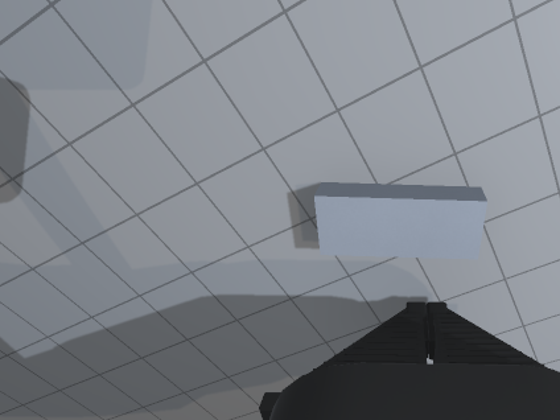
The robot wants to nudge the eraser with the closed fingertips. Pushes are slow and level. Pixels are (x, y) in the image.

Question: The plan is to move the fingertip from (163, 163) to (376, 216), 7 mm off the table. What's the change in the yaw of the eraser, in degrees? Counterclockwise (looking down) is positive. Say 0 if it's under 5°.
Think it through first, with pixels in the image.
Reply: In the image, it goes mostly right.
The center of mass is at (400, 221).
The push's line passes through the center of mass.
Pushing right, through the center of mass, slides it with almost no turn.
Answer: 0
